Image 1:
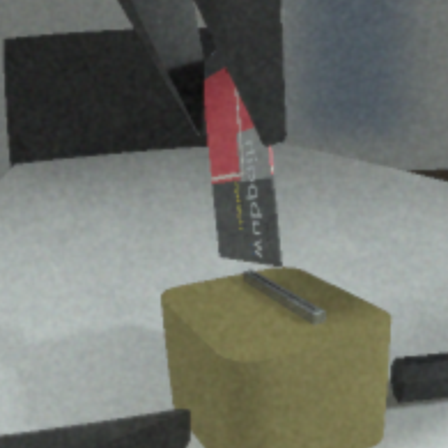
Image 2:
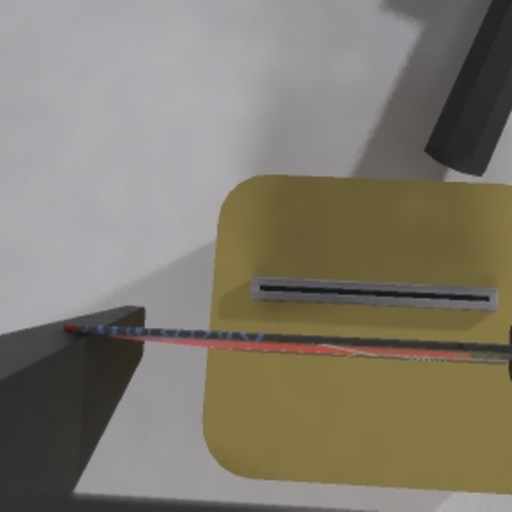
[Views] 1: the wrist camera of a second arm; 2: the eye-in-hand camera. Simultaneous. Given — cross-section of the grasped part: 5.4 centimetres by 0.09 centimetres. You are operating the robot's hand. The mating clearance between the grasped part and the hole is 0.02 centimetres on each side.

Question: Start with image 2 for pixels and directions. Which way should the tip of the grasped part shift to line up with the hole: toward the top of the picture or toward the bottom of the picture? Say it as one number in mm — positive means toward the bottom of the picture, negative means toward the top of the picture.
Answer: -14.1
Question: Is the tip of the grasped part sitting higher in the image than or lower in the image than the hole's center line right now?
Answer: lower
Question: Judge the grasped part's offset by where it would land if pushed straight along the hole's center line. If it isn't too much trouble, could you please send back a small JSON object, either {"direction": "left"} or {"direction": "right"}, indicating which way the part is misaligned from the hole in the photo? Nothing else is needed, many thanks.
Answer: {"direction": "left"}
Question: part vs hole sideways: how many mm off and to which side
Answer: 0.9 mm, left
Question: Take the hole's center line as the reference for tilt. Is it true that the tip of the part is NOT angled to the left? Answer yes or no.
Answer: yes
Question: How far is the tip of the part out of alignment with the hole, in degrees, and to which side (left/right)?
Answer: 11 degrees, right
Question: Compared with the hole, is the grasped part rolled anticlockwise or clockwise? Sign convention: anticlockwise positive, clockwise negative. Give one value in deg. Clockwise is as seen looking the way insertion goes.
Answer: 0
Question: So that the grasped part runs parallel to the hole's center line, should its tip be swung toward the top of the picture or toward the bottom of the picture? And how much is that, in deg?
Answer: up, 2°
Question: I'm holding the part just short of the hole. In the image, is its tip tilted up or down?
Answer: Down
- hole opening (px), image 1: (280, 289)
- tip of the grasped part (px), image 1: (247, 261)
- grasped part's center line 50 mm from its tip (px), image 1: (235, 132)
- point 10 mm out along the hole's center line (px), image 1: (279, 265)
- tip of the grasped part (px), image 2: (374, 356)
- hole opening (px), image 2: (373, 293)
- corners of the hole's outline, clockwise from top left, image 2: (263, 285), (484, 295), (485, 301), (263, 290)
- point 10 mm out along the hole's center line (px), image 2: (375, 290)
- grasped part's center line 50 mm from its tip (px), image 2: (331, 348)
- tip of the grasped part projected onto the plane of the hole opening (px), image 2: (371, 355)
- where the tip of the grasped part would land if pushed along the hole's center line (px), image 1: (248, 295)
